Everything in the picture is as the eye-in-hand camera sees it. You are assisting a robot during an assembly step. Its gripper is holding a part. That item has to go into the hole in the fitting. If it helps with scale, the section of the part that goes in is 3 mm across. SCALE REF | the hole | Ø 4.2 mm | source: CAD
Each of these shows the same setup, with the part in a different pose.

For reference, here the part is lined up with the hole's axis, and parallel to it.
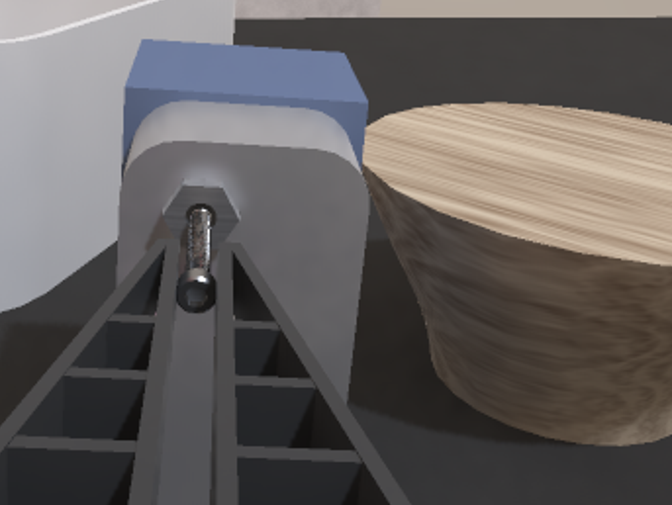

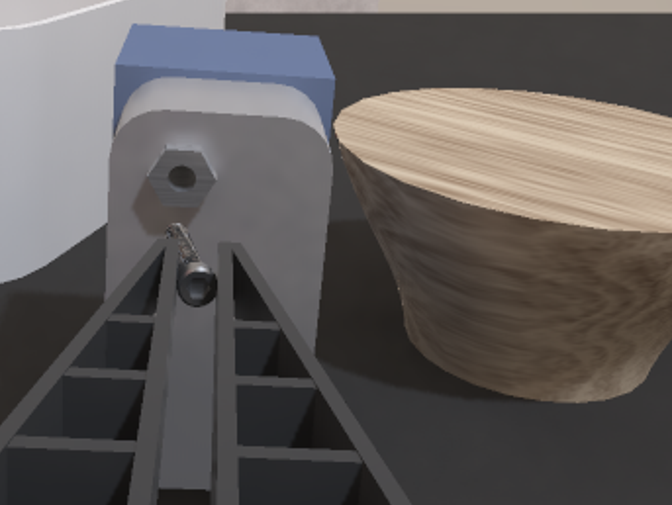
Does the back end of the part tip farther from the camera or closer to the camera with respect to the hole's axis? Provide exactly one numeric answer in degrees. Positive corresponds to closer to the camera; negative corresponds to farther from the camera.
8
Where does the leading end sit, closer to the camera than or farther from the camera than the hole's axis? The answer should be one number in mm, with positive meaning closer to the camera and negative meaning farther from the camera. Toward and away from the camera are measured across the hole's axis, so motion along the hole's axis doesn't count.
-1
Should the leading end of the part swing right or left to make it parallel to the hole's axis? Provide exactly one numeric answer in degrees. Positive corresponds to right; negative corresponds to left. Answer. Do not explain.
8
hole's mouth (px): (181,179)

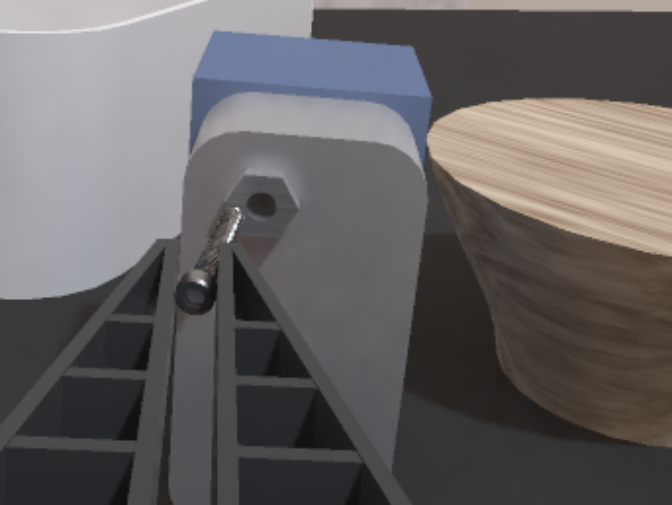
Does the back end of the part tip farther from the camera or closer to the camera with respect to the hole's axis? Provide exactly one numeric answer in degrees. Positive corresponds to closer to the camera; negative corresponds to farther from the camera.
-2
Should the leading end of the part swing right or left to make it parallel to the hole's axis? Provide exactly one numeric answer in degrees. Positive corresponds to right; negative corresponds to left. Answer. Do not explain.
-6
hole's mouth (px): (261,206)

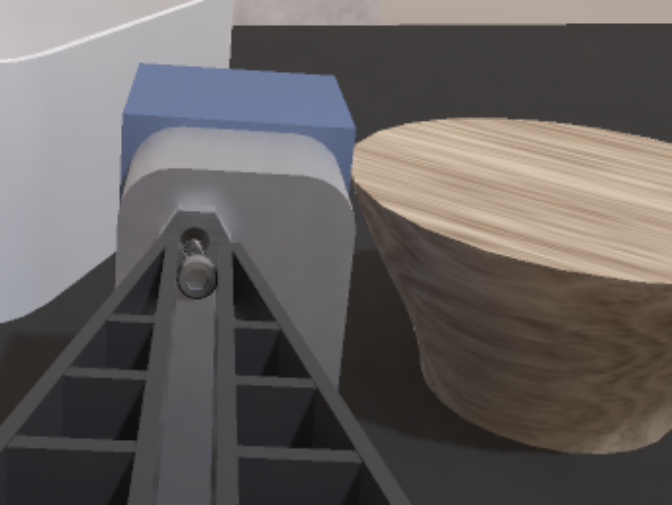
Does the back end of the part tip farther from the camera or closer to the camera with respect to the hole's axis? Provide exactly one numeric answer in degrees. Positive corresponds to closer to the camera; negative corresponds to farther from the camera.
16
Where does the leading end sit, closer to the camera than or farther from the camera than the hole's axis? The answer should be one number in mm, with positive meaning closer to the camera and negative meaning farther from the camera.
1
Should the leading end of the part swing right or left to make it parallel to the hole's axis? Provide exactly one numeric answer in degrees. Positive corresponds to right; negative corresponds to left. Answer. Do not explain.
2
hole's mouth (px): (194,241)

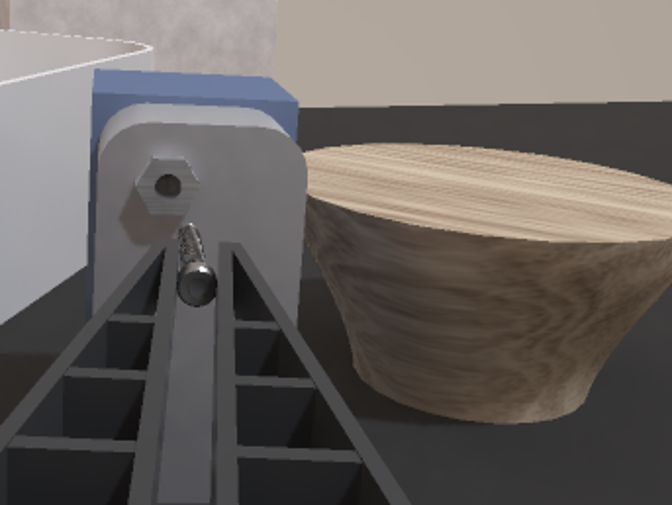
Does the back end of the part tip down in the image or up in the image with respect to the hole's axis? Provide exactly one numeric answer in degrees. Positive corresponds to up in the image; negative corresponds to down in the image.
1
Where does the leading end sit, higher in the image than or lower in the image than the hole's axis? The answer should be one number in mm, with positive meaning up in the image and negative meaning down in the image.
0
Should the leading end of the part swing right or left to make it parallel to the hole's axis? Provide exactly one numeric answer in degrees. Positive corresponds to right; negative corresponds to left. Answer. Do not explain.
-2
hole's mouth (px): (168,187)

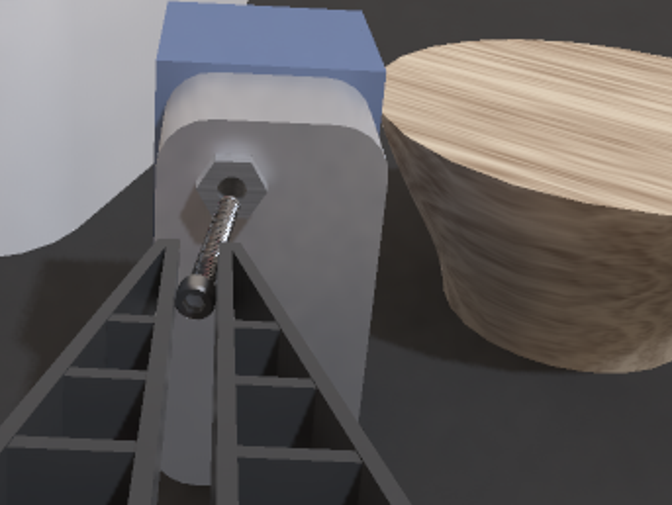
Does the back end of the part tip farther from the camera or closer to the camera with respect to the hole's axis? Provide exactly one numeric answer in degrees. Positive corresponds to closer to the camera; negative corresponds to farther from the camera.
-2
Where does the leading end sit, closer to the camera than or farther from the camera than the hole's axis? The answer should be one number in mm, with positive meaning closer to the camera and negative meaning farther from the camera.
3
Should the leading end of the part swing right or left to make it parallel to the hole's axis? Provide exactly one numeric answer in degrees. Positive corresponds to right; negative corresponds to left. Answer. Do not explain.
-10
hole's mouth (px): (231,190)

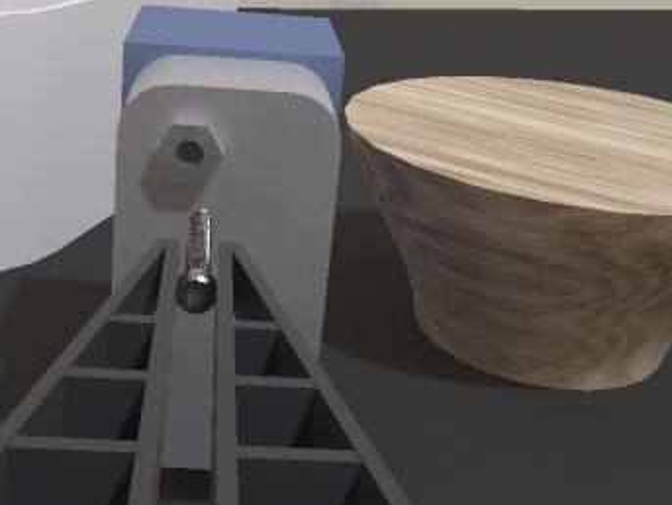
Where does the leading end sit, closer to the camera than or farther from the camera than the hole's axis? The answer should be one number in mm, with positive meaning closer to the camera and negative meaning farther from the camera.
-3
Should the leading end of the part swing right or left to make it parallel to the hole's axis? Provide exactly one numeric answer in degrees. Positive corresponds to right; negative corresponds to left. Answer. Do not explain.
1
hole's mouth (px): (189,154)

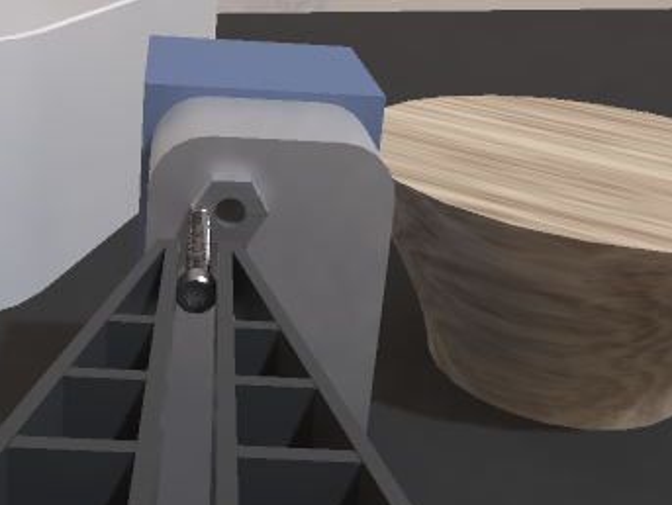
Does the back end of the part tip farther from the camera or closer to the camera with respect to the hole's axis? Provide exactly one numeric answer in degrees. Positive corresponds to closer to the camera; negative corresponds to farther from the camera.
0
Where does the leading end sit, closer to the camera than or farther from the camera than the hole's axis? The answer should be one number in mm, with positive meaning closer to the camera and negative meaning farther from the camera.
0
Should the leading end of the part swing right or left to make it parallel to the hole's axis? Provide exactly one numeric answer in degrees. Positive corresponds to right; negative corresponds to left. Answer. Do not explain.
-2
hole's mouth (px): (230,212)
